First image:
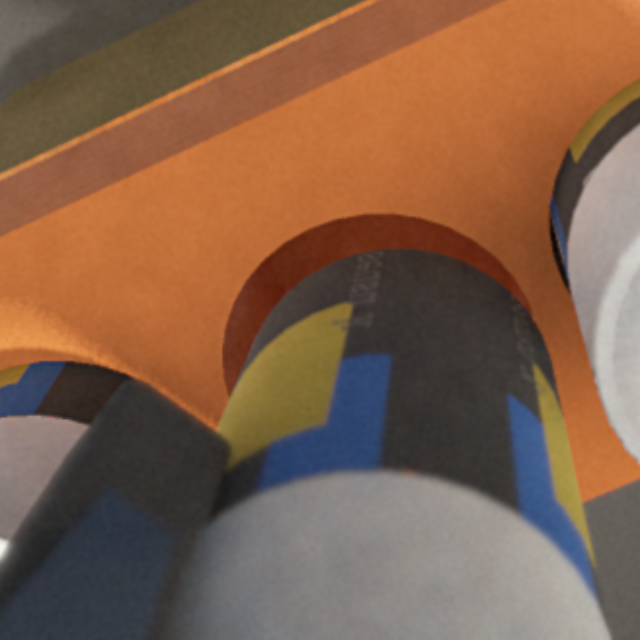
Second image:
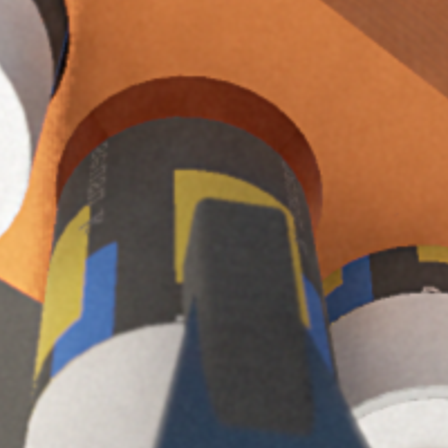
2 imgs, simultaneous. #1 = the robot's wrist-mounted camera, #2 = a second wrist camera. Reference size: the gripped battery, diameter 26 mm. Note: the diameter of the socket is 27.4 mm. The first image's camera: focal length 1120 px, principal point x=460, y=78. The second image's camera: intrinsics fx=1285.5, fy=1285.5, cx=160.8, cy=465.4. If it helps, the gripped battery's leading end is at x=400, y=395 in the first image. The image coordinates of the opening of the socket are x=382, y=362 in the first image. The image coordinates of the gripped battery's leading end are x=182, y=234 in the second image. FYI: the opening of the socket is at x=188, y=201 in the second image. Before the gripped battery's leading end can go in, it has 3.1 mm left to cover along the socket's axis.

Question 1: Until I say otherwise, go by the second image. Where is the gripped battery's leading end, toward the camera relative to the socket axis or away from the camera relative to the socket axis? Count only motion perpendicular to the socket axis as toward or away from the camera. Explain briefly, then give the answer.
The second image: tip at x=182, y=234, socket at x=188, y=201
The first image: tip at x=400, y=395, socket at x=382, y=362
Let g be the gap along the axis, d the offset away from the second image's camera, and s the offset to the right in the second image
s ≈ -0.3 mm
In the second image it looks 3.4 mm out along the axis: 0.52 g + 0.85 d = 3.4
In the first image it looks 1.8 mm across the axis (right is positive): 0.89 d + 0.45 s = 1.8
Solving: g = 3.0 mm, d = 2.2 mm
=> away
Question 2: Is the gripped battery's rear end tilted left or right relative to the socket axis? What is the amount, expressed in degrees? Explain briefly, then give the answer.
Tip at x=182, y=234
10 mm back along its center line: x=183, y=288
If it were straight, that would be at x=176, y=292
The difference has a component of 6.2 px right
At about 10.44 px/mm, that's 6.2 / 10.44 = 0.6 mm
Its rear end leans asin(0.6 / 10) = 3° that way, so its tip points left
=> right, 3°
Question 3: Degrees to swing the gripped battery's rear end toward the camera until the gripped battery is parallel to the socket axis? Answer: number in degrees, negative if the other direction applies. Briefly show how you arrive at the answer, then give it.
If it were straight, the gripped battery would be seen about 33° from end-on
It's seen about 30° from end-on
Its rear end leans 33 - 30 = 3° toward the camera, so its tip points away from the camera
=> -3
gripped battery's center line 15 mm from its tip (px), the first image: x=391, y=492
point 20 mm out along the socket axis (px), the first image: x=368, y=508
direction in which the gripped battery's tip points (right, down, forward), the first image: [-0.01, -0.18, 0.98]
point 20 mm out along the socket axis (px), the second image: x=177, y=318
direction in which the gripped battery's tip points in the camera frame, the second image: [0.00, -0.65, 0.76]
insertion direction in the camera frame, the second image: [0.06, -0.68, 0.73]
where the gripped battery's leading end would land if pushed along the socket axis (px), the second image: x=183, y=218
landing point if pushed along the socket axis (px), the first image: x=401, y=377
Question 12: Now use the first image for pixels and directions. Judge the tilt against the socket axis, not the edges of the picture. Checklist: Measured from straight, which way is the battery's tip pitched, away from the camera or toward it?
The tip is pitched 4° away from the camera.
